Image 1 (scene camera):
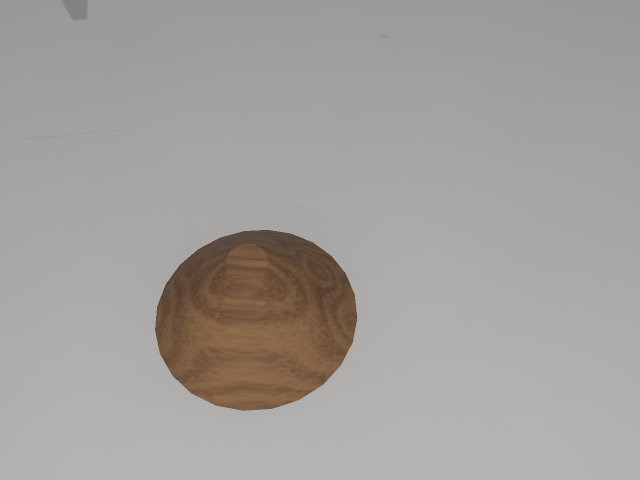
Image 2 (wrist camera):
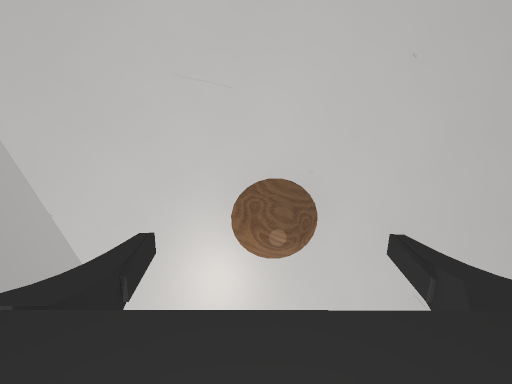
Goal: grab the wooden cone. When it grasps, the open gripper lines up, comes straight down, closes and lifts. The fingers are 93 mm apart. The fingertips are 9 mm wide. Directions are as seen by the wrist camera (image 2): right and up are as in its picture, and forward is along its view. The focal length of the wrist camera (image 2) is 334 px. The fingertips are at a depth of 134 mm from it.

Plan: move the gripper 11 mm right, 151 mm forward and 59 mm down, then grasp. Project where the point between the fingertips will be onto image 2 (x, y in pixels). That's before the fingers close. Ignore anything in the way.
(276, 285)

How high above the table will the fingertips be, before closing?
26 mm

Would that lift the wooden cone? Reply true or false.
false

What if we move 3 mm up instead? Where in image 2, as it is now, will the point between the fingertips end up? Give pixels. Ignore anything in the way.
(272, 236)

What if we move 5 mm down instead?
(272, 255)

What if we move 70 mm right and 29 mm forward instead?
(412, 234)
